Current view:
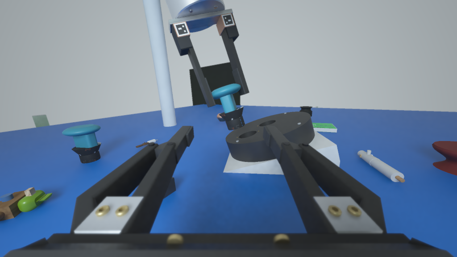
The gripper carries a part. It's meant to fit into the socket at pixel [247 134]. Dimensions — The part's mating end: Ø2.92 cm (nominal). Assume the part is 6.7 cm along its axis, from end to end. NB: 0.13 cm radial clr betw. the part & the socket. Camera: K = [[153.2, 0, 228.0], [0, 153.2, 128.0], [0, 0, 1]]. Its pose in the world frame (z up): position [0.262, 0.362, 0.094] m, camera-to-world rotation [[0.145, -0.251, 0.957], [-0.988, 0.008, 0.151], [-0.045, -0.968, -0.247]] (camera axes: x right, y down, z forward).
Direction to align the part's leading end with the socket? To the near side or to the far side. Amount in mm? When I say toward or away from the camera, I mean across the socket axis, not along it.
Can't tell exactly from this view: probably between 6.0 mm to the near side and 20.0 mm to the far side. I'd look again from closer, or from another side.

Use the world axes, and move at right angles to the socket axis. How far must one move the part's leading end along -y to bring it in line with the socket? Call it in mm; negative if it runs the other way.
11.6

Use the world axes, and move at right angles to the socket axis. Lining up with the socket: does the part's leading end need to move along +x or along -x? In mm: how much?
Can't tell exactly from this view: probably between 5.0 mm -x and 20.0 mm +x. I'd look again from closer, or from another side.

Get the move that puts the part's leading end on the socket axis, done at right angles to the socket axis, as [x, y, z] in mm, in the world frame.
[11.4, -11.6, 3.5]

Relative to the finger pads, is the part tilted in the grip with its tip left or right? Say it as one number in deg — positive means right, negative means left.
-1

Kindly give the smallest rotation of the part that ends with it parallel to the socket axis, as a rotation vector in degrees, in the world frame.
[-1, -1, 0]

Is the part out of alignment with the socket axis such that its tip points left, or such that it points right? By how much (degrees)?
1° left

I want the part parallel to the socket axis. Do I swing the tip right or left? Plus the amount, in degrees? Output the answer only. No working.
1° right
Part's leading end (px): (236, 127)
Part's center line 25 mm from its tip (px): (231, 112)
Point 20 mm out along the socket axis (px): (244, 123)
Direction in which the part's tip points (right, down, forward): [0.32, 0.93, 0.18]
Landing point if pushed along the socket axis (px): (240, 138)
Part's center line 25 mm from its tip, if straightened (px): (231, 112)
